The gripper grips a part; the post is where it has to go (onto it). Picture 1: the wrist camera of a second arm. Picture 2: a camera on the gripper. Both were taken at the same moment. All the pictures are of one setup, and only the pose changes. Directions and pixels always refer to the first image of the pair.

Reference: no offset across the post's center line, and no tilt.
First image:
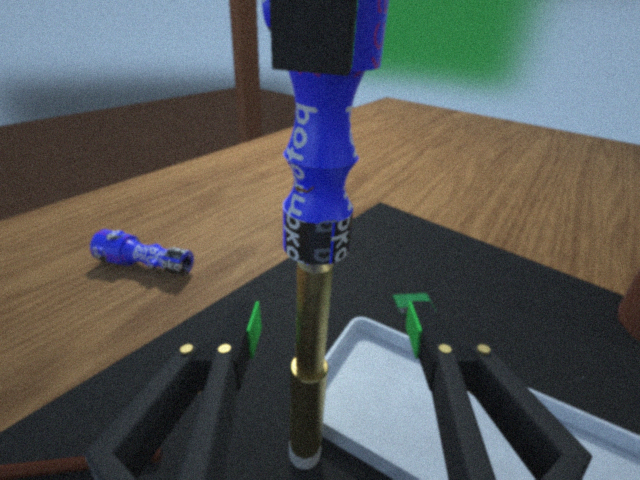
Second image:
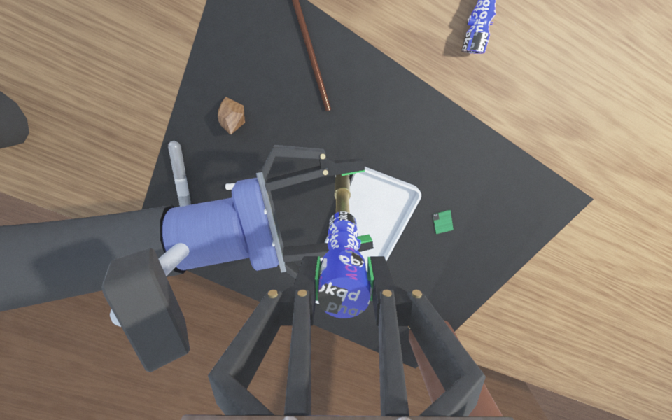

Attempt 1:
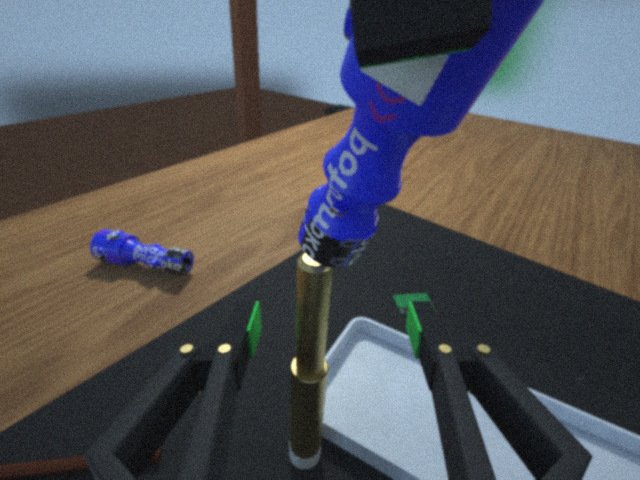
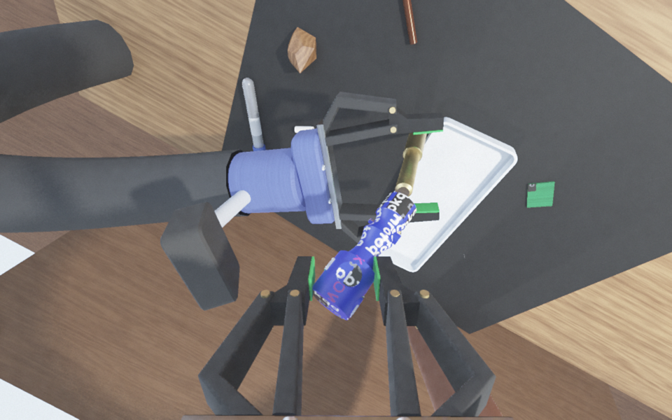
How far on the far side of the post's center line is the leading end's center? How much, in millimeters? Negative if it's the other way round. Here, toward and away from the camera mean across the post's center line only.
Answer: -0.2
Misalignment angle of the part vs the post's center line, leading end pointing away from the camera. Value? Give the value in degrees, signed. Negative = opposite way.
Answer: 22
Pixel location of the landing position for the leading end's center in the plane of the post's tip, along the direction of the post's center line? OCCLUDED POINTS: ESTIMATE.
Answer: [328, 259]
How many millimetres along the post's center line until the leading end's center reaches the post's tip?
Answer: 8.6 mm

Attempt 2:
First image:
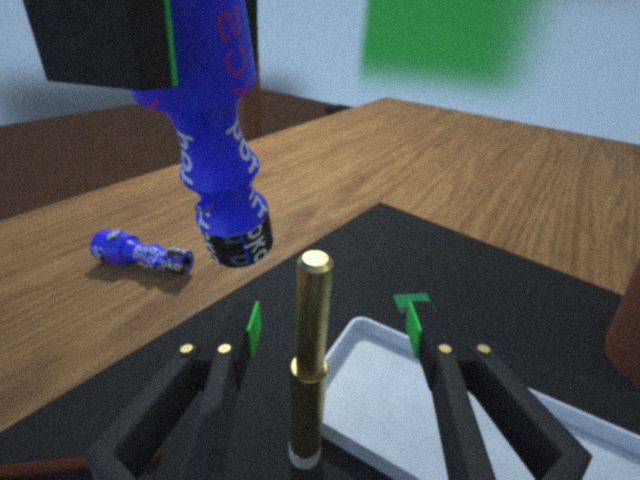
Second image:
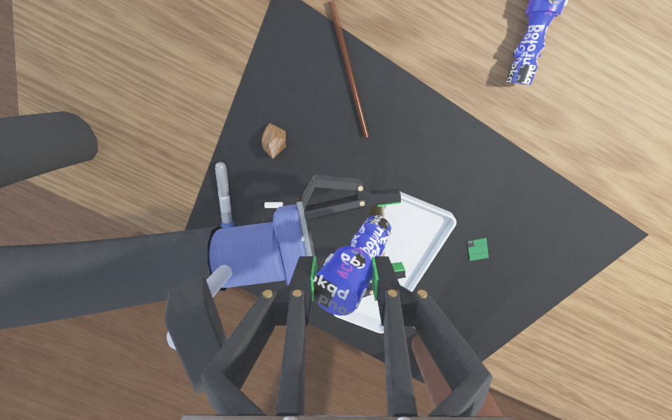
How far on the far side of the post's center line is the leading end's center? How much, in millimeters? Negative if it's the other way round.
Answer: 5.6
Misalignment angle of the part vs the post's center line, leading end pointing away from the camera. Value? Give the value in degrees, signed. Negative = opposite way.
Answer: 16
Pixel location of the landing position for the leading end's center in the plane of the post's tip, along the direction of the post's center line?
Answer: [241, 250]
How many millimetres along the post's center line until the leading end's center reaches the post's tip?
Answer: 3.4 mm

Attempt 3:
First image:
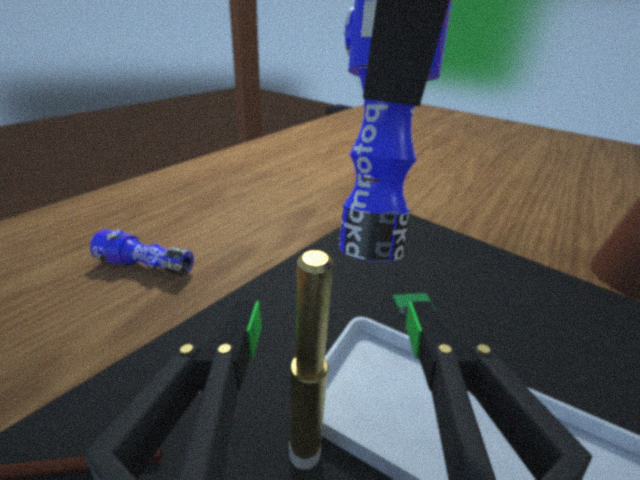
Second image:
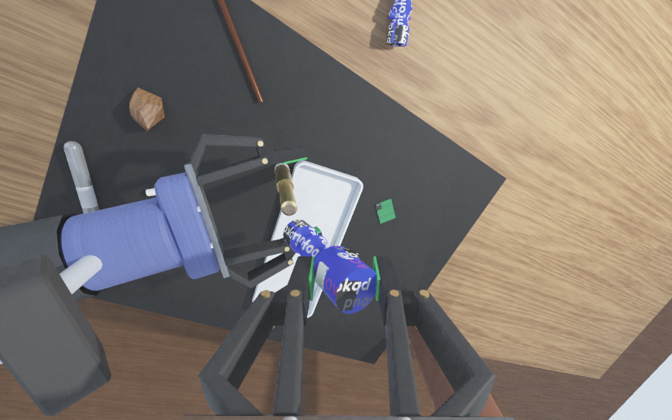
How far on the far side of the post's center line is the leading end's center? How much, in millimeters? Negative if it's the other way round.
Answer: 3.1
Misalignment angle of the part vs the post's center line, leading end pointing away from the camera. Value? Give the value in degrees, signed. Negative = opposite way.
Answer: -17
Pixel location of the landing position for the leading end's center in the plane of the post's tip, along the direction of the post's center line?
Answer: [369, 258]
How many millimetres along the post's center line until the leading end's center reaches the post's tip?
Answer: 3.6 mm
